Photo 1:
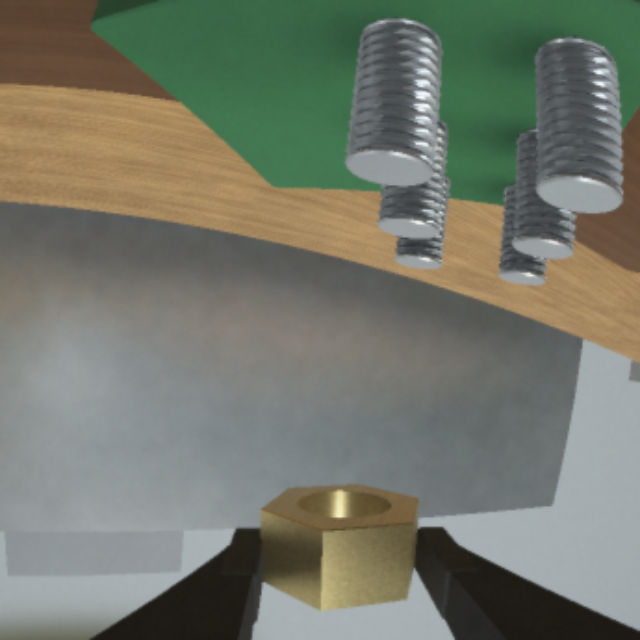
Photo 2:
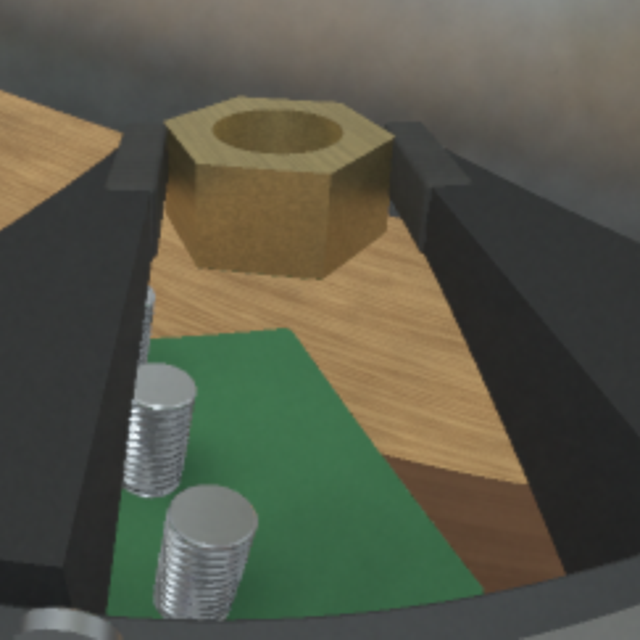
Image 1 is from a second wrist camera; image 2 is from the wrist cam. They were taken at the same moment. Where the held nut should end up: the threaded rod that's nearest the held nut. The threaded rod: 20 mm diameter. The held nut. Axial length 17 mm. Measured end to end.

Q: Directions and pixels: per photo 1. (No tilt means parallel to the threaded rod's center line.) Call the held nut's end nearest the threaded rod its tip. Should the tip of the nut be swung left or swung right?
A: It should be swung right.

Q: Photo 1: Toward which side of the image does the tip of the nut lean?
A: Left
